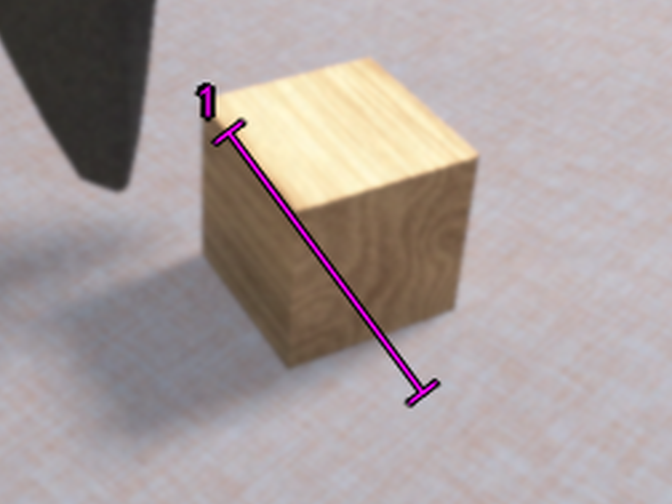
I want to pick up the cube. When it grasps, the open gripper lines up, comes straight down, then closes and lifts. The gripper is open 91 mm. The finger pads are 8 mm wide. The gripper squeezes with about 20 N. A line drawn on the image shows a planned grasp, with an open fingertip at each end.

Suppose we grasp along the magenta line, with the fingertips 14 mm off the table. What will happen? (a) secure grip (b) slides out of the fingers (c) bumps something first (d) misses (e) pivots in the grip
a
